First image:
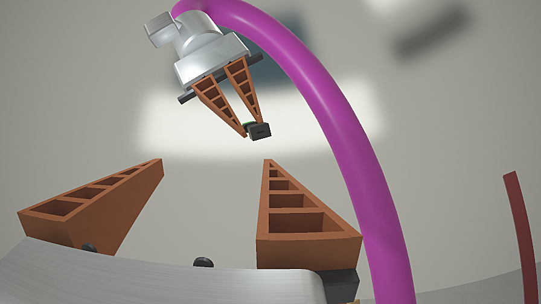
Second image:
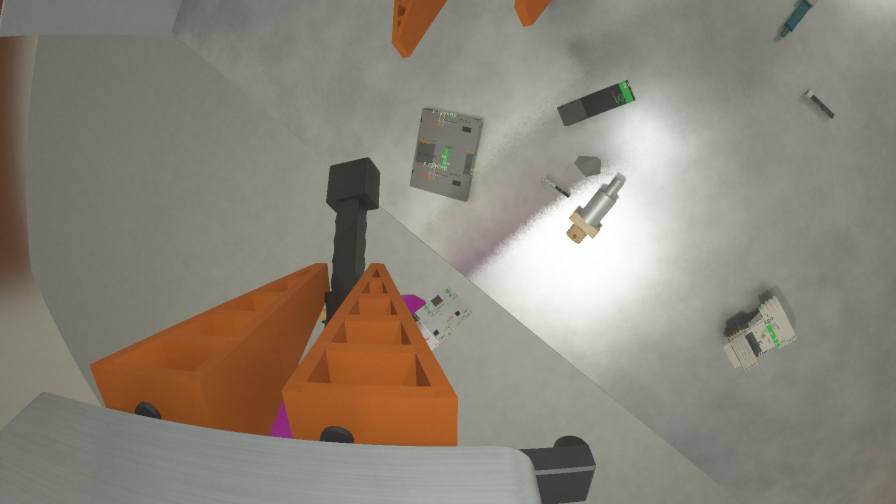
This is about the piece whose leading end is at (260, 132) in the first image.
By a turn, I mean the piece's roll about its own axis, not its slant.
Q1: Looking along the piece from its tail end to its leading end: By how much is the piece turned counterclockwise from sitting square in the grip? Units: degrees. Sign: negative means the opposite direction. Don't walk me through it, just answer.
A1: 15

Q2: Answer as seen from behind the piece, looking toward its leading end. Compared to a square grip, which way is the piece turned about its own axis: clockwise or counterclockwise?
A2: Counterclockwise
